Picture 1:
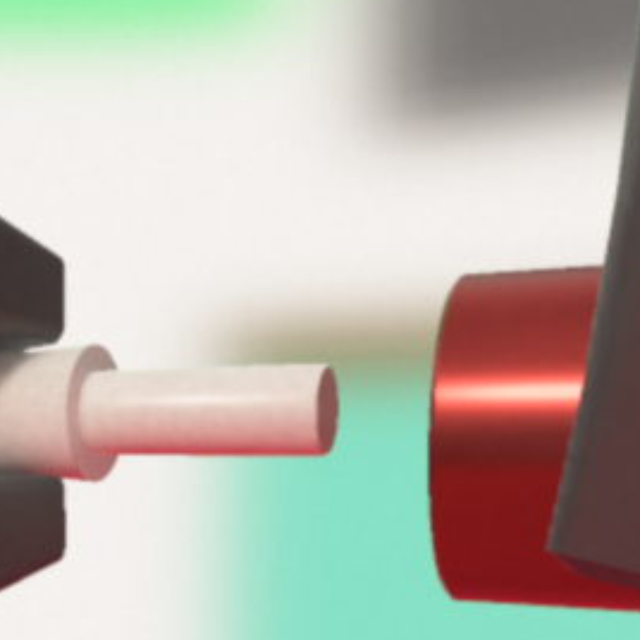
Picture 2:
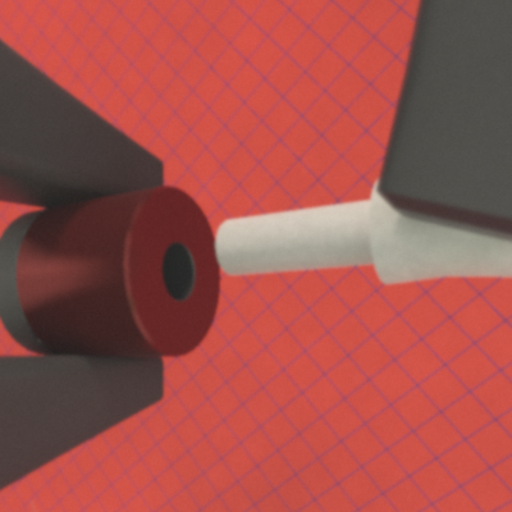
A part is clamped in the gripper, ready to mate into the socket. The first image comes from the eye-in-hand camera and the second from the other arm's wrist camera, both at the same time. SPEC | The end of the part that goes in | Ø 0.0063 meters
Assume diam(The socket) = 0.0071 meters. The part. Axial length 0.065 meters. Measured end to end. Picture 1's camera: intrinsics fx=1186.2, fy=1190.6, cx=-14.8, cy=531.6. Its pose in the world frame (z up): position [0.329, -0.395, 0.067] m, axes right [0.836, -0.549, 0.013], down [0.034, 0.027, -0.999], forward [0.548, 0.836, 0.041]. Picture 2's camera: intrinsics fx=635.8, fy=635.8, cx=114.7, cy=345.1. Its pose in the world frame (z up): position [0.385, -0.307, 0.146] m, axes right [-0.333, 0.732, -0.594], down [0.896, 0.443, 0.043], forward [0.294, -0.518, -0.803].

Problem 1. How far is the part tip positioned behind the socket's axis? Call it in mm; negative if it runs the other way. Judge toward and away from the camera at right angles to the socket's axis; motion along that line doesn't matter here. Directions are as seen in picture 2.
-2
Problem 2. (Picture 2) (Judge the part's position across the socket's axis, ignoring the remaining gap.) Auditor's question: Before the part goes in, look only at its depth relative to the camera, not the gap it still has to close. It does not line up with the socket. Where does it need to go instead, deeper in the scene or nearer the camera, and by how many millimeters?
Deeper in the scene, 2 mm
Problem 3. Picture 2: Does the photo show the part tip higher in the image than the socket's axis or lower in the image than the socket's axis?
Higher
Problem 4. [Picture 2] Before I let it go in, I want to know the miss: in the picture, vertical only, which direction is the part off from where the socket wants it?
Up
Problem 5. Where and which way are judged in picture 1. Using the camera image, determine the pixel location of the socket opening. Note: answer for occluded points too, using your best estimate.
x=456, y=439
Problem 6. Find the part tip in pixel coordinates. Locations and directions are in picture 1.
x=327, y=410
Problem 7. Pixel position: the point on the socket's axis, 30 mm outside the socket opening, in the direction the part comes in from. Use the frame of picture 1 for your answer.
x=53, y=439
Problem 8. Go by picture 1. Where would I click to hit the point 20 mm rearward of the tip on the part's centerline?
x=65, y=413
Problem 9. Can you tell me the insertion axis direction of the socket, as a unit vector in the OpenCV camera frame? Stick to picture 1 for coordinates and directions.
[0.86, 0.04, -0.51]
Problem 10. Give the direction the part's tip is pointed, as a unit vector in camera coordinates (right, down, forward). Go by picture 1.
[0.86, 0.04, -0.51]
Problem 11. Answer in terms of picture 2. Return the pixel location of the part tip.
x=229, y=248
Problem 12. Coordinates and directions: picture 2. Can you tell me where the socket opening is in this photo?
x=179, y=271
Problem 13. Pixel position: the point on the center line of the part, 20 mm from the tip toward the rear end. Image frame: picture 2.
x=415, y=227
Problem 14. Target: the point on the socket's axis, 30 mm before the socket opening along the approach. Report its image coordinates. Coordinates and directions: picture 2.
x=442, y=248
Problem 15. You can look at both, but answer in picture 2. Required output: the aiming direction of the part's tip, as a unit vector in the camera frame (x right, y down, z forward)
[-0.77, 0.00, 0.63]
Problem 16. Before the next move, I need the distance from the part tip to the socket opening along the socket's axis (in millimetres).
8 mm
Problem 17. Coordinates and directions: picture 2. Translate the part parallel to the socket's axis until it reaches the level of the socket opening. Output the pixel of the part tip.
x=170, y=254
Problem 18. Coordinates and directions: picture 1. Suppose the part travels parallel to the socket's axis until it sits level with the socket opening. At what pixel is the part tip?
x=453, y=408
